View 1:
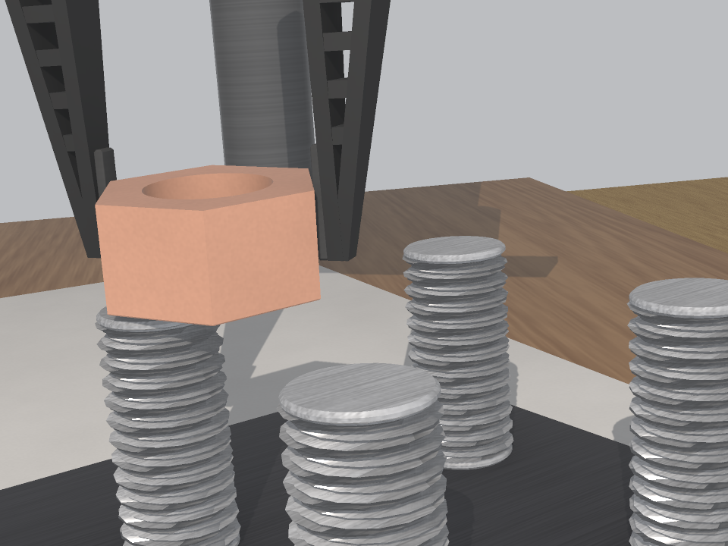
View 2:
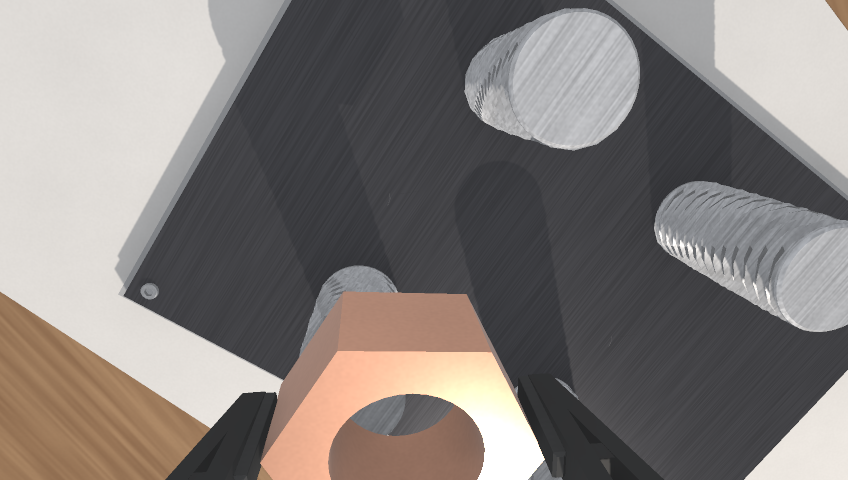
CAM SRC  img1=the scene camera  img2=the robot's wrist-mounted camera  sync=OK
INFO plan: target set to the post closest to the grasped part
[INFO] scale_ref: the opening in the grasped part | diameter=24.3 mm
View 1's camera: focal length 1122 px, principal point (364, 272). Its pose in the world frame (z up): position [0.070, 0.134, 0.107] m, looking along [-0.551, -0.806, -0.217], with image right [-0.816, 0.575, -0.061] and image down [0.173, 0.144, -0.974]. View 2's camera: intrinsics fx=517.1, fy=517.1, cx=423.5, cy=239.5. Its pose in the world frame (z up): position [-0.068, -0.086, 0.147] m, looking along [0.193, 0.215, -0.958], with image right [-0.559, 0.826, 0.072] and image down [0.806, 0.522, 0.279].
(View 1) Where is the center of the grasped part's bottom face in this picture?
(216, 290)
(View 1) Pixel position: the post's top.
(157, 306)
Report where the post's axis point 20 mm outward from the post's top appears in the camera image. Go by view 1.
(146, 202)
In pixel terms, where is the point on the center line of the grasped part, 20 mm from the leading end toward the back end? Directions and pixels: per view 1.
(208, 187)
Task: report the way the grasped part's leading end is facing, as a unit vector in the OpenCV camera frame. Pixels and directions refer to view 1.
[0.05, 0.96, 0.27]
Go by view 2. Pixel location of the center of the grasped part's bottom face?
(399, 383)
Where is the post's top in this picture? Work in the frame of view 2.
(347, 401)
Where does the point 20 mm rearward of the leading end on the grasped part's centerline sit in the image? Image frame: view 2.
(407, 458)
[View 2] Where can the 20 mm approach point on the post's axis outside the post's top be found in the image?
(338, 474)
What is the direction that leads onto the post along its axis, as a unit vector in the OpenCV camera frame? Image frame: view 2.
[-0.07, -0.28, 0.96]
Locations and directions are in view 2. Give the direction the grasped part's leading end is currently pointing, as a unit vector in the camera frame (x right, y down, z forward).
[-0.10, -0.32, 0.94]
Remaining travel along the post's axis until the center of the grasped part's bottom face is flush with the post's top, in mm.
2.2 mm
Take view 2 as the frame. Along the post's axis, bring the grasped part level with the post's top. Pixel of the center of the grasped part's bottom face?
(399, 377)
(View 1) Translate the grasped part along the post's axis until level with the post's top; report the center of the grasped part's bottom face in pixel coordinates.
(217, 301)
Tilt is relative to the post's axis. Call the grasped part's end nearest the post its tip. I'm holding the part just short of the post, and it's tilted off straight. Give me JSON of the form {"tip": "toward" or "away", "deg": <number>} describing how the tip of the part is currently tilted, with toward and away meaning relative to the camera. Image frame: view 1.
{"tip": "away", "deg": 3}
